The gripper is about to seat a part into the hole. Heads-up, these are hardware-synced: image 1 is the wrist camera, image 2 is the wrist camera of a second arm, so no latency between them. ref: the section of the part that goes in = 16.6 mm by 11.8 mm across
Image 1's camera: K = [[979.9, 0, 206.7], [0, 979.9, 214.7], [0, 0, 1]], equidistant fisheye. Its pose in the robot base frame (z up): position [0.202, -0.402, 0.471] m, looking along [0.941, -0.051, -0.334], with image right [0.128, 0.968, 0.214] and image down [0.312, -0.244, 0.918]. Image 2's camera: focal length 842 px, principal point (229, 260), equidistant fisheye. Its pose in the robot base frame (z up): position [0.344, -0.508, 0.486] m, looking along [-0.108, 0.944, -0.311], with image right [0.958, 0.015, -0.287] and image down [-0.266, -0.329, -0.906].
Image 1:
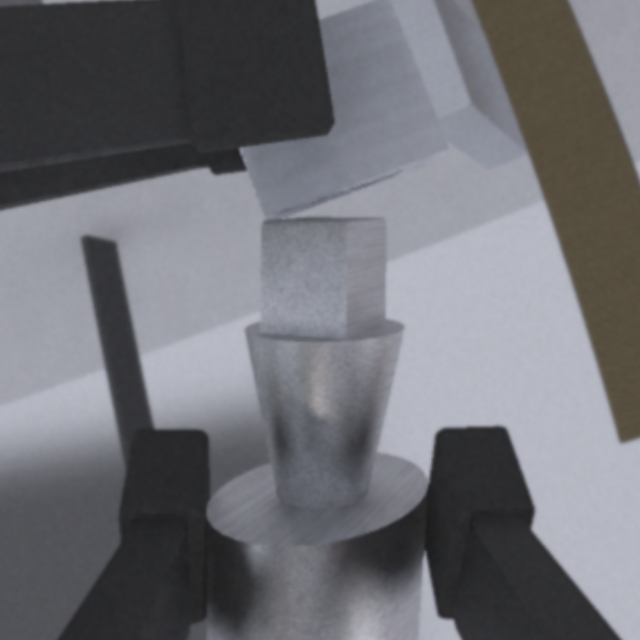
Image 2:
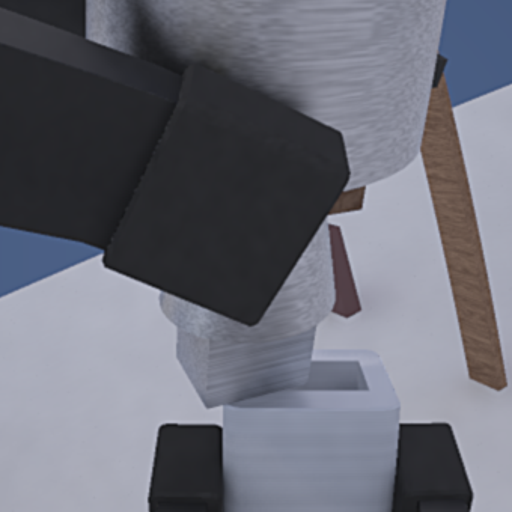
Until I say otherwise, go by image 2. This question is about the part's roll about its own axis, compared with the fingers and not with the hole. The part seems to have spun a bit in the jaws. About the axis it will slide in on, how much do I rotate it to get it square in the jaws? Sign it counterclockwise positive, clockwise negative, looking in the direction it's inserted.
-25°
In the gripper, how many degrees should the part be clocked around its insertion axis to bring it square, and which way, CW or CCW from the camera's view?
25° CW
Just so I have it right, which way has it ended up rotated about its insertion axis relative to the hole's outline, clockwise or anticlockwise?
Anticlockwise
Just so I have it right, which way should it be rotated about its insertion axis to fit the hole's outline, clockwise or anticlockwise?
Clockwise
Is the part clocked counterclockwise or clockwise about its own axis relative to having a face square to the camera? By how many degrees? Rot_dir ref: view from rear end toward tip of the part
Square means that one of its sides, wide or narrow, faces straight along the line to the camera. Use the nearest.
28° counterclockwise
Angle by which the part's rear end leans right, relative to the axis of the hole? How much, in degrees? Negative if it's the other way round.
5
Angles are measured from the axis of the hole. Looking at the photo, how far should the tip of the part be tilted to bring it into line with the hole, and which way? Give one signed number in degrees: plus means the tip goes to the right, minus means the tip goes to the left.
5°
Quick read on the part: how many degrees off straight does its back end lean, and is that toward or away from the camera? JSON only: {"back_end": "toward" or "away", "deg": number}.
{"back_end": "toward", "deg": 20}
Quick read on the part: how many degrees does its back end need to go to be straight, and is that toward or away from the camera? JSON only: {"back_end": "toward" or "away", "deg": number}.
{"back_end": "away", "deg": 20}
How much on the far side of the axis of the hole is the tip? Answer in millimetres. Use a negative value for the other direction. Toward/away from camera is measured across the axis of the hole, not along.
-6.7
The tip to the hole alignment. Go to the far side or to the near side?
far side
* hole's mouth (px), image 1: (355, 189)
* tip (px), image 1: (326, 219)
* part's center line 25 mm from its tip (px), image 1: (324, 401)
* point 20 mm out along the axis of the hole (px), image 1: (402, 317)
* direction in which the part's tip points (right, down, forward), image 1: [0.00, -1.00, -0.03]
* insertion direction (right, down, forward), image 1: [-0.34, -0.94, 0.06]
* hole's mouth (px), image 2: (307, 375)
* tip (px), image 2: (240, 373)
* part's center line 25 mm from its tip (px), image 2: (254, 232)
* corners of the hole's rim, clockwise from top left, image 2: (250, 360), (358, 360), (369, 390), (251, 390)
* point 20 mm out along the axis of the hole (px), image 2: (311, 253)
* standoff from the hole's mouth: 2.7 mm
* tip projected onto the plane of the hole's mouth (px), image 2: (240, 389)
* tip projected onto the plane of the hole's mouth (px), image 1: (319, 200)
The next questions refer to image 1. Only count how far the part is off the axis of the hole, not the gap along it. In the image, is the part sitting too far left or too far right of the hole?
Left
